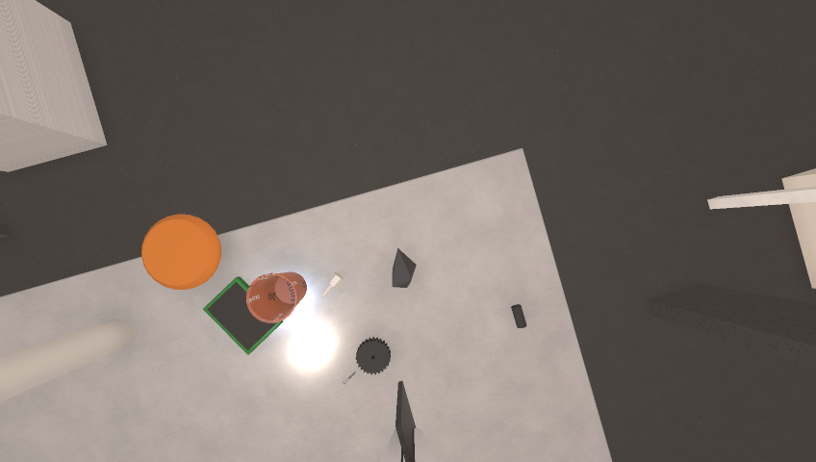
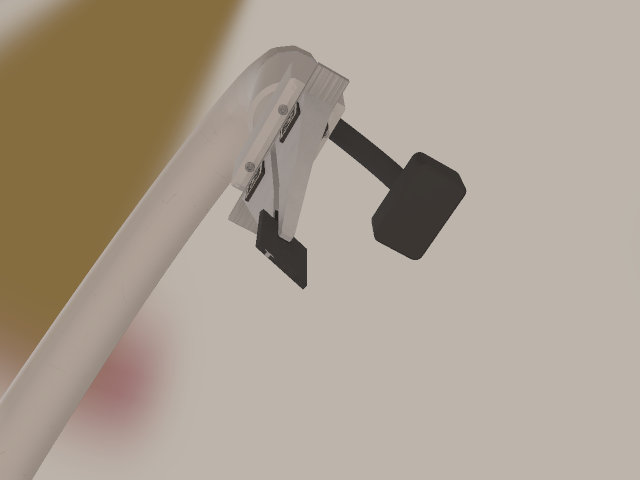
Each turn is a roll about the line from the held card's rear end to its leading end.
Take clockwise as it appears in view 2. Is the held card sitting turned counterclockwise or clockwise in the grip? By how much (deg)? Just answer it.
Clockwise, 16 degrees

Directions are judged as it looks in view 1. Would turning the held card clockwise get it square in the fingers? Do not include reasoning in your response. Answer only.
Yes
